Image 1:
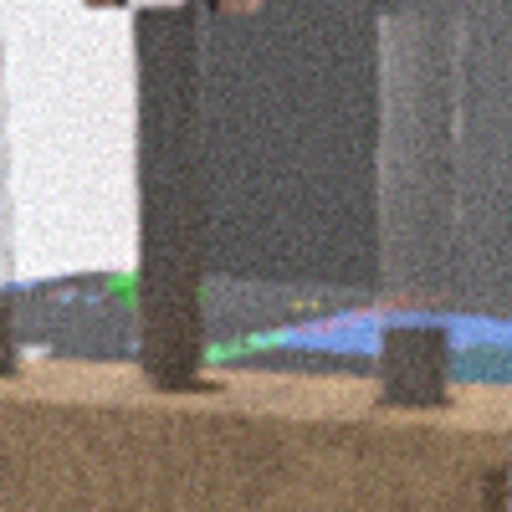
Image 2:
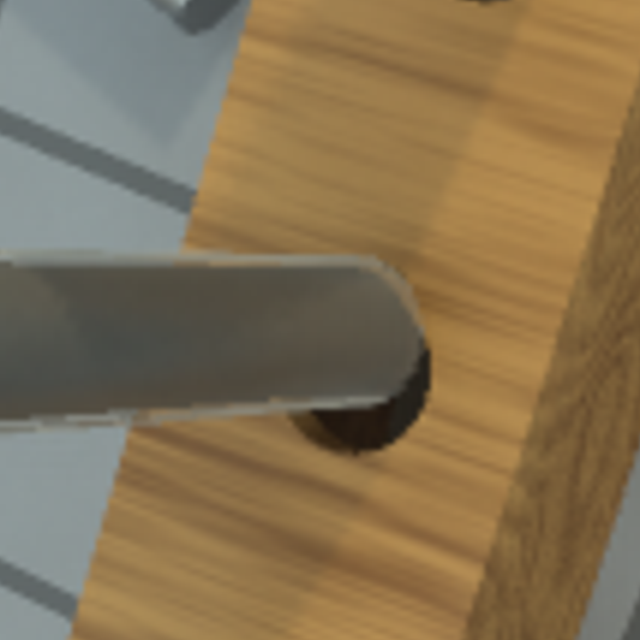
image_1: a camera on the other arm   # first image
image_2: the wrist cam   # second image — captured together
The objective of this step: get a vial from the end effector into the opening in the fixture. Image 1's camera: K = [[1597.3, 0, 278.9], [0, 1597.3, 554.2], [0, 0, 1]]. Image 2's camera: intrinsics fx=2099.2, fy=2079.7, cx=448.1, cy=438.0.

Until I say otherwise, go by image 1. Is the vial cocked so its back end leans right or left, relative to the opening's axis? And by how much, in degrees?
right, 1°
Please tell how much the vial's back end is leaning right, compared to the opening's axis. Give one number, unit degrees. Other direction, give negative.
1
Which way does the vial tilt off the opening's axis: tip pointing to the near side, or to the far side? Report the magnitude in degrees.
far side, 13°
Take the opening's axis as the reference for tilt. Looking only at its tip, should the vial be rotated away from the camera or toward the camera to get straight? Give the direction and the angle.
Toward the camera, 13°
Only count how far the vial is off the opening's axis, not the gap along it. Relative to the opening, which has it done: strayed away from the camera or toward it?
away
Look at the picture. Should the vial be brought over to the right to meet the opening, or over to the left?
right
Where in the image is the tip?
[171, 374]
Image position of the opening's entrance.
[190, 386]
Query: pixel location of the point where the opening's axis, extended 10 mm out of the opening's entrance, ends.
[189, 325]
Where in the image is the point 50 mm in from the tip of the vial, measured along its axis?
[168, 63]
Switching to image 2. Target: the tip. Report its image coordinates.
[367, 330]
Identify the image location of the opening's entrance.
[352, 371]
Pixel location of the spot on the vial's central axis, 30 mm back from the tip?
[107, 338]
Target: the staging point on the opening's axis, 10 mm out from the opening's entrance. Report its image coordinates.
[301, 372]
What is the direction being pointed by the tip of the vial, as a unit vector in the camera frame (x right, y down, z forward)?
[0.54, -0.06, 0.84]
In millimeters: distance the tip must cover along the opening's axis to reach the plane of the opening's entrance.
1.5 mm
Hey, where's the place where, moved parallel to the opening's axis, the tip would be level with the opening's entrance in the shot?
[374, 331]
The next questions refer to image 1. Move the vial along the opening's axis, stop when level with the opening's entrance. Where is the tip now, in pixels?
[171, 384]
